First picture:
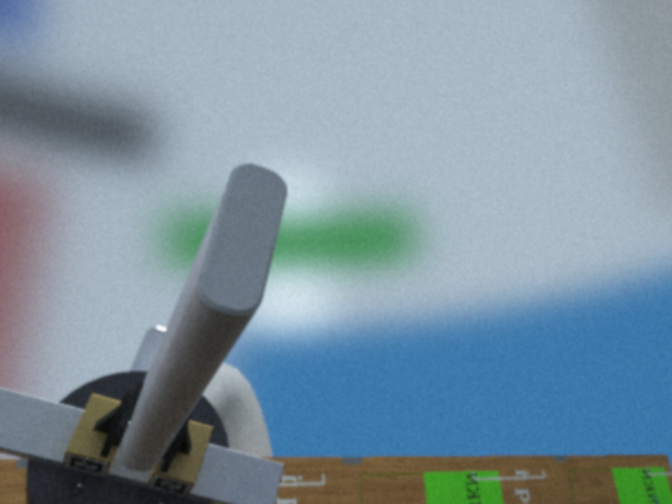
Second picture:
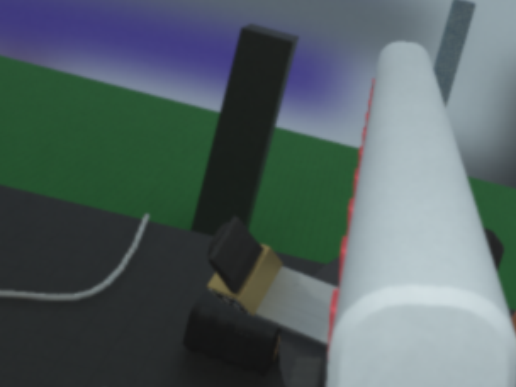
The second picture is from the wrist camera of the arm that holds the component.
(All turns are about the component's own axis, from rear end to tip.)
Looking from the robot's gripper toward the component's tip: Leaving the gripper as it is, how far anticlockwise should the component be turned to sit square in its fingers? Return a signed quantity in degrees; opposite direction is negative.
+4
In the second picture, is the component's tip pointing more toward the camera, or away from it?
away
